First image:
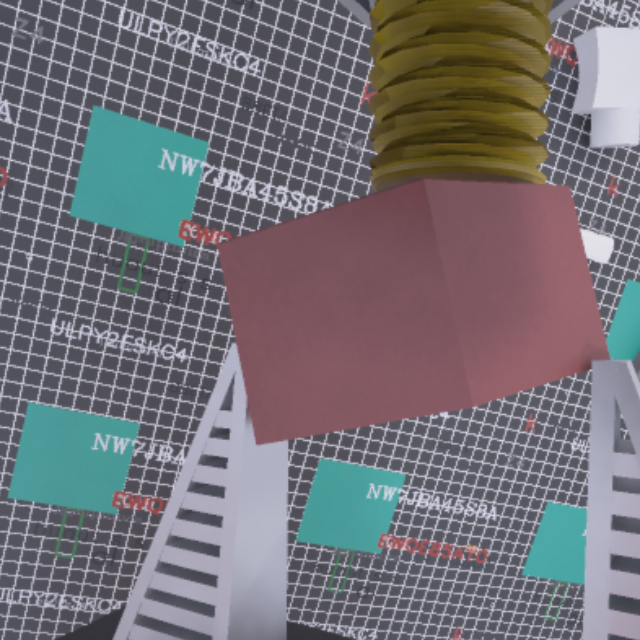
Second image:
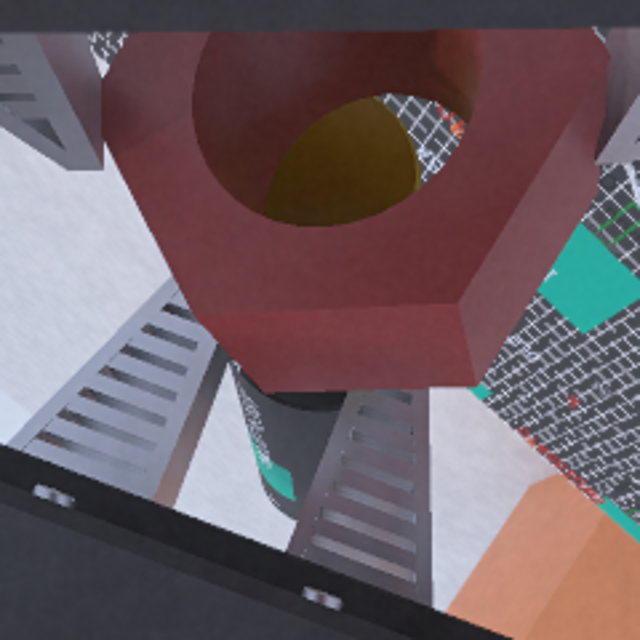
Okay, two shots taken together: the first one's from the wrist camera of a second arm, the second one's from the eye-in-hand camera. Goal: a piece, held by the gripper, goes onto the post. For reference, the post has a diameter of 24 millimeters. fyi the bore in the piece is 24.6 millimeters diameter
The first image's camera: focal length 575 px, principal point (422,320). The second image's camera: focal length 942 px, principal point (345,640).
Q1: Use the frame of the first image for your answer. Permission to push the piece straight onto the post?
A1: Not yet. Tilt the piece's rear end 13 degrees left and 5 degrees to the far side, pivoting on its leading end. Shift the piece 8 mm right and 5 mm to the far side. Then guide it straight on.
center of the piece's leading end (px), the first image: (390,236)
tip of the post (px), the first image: (457,191)
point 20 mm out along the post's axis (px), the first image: (455,342)
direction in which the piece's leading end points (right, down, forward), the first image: [-0.21, -0.98, 0.05]
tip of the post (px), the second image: (318,173)
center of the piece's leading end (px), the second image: (376,209)
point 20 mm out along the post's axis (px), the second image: (317,49)
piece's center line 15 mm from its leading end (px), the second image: (346,122)
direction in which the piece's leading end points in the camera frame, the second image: [0.21, 0.07, 0.97]
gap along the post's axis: 7 mm
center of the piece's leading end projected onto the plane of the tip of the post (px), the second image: (373,240)
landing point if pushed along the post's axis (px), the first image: (391,183)
